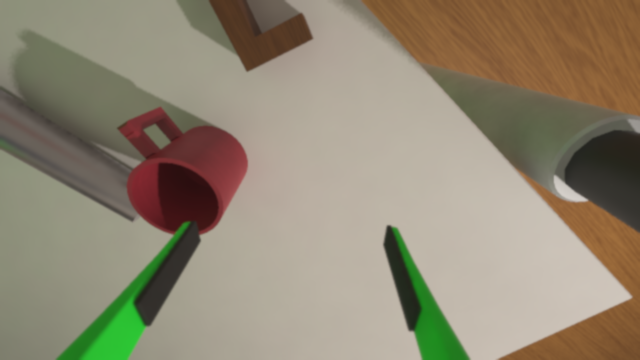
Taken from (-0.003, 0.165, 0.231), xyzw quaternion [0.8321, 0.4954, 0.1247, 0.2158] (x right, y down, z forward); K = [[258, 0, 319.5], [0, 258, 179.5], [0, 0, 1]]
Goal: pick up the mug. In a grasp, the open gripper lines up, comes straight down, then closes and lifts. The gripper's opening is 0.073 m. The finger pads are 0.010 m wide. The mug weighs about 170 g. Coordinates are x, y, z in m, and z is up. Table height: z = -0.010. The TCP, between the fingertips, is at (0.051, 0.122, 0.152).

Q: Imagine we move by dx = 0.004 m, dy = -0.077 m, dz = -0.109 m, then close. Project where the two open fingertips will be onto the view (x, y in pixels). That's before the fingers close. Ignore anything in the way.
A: (186, 183) and (272, 185)

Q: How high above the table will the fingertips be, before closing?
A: 0.052 m

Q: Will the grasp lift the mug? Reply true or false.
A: true

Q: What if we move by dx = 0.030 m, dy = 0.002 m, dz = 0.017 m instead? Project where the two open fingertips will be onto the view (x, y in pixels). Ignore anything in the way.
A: (238, 312) and (428, 316)

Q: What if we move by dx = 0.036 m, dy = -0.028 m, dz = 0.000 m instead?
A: (205, 303) and (358, 306)

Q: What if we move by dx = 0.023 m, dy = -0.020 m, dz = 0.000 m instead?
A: (198, 281) and (361, 285)

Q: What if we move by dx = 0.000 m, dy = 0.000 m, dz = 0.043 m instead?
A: (126, 345) and (421, 350)

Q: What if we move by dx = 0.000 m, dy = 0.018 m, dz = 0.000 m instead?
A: (236, 212) and (430, 216)

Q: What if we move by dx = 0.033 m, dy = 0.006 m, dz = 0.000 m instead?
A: (259, 276) and (424, 280)
